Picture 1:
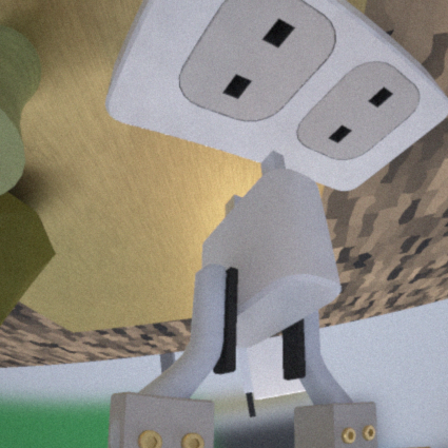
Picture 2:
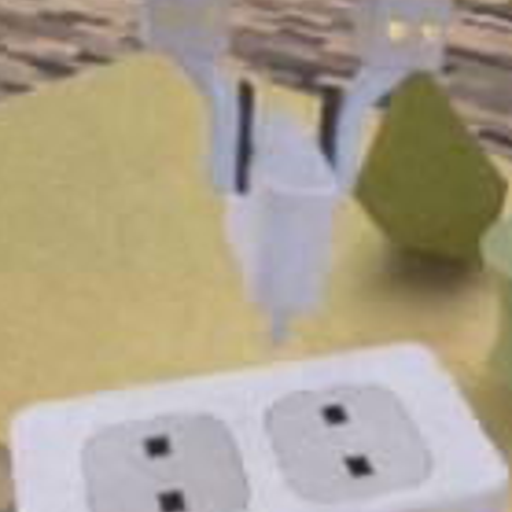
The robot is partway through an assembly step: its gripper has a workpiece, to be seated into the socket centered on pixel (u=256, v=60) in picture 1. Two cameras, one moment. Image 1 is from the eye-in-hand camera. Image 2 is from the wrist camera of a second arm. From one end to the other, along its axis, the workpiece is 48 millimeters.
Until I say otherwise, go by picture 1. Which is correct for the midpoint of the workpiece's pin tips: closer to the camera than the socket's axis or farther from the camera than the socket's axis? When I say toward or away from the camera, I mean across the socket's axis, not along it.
Farther

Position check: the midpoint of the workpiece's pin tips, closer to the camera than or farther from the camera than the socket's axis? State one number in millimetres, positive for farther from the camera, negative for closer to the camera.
30.4

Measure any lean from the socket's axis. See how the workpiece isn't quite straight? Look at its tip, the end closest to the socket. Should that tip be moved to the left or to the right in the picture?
Left

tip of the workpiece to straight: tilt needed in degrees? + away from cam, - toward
-8°

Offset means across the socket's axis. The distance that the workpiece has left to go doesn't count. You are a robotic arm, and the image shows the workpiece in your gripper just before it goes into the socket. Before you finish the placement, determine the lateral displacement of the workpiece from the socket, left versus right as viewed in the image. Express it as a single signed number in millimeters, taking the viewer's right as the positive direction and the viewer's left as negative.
-10.0 mm

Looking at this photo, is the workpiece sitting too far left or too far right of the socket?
It's sitting too far left.

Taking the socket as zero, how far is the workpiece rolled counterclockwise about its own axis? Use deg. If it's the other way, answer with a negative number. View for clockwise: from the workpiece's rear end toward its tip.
-1

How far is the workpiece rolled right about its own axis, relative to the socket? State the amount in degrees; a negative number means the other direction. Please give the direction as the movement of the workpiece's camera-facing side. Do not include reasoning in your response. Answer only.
1

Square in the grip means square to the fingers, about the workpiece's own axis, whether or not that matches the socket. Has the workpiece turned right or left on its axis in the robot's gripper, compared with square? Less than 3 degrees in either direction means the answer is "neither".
neither

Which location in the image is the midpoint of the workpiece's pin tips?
(252, 180)

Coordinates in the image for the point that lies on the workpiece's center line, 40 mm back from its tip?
(261, 291)

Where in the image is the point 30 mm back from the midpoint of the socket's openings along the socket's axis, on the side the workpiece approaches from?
(276, 126)

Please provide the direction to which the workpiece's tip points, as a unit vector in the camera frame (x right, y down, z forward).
[-0.07, -0.84, 0.54]

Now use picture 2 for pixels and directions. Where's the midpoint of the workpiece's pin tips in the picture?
(264, 320)

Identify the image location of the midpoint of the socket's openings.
(346, 439)

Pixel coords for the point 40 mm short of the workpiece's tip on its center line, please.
(281, 178)

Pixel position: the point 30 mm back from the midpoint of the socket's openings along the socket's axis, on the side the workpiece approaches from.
(345, 341)

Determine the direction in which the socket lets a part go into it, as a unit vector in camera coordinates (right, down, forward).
[-0.02, 0.78, 0.63]

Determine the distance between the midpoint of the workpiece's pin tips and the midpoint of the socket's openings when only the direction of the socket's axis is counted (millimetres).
20.7 mm

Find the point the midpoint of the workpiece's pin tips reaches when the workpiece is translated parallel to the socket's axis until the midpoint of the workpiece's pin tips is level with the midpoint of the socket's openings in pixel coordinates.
(268, 385)

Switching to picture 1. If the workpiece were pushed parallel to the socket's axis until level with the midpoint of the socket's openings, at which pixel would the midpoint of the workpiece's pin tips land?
(243, 136)
